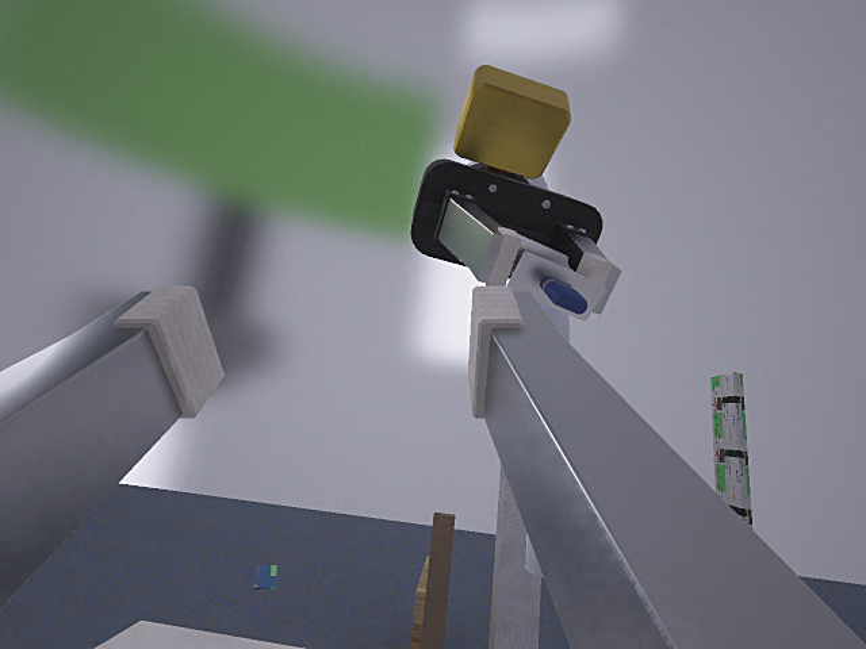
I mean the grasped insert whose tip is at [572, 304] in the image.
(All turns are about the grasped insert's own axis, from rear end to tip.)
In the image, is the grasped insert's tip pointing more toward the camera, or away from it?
toward

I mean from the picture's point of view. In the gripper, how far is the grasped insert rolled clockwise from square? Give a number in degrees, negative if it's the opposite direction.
7
